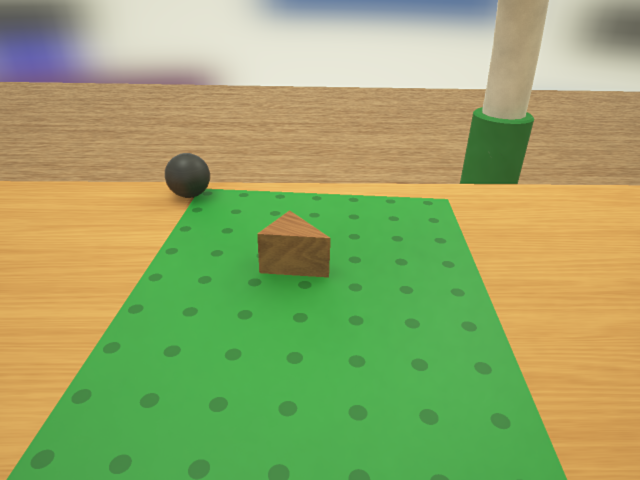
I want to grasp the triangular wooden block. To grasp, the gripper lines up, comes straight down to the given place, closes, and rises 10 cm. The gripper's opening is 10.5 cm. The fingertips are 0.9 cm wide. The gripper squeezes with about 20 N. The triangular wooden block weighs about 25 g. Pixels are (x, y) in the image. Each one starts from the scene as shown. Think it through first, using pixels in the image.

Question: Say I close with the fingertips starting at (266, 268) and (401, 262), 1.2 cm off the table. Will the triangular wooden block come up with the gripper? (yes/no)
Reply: Way in: clear.
The fingers overlap it by 2.4 cm from their tips.
They only catch its edge, so the first finger pushes it aside.
Answer: no

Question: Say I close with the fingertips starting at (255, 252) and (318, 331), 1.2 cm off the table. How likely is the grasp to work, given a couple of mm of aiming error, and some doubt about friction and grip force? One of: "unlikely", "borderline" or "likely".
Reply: Way in: clear.
The fingers overlap it by 2.4 cm from their tips.
They only catch its edge, so the first finger pushes it aside.
Answer: unlikely

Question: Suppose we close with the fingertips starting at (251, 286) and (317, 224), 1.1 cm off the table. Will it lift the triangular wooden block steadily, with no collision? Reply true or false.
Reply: Way in: clear.
The fingers overlap it by 2.5 cm from their tips.
Width at the pads: 3.7 cm
Once gripped, the pads press on it about 25° from head-on.
Weight: about 25 g
Center of mass: (292, 246), 0.5 cm horizontally from the middle of where it's gripped
The pads can hold that.
Answer: true

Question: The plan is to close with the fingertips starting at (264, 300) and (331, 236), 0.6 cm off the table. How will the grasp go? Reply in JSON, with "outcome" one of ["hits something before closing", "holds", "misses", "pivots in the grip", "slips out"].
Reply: Way in: clear.
The fingers overlap it by 2.9 cm from their tips.
Width at the pads: 2.2 cm
Once gripped, the pads press on it about 25° from head-on.
Weight: about 25 g
Center of mass: (292, 246), 1.1 cm horizontally from the middle of where it's gripped
The pads can hold that.
Answer: {"outcome": "holds"}

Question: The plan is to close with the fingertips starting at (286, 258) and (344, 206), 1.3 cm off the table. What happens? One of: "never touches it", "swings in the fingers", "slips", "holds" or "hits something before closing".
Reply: Way in: a finger hits the triangular wooden block at (281, 233).
Answer: hits something before closing
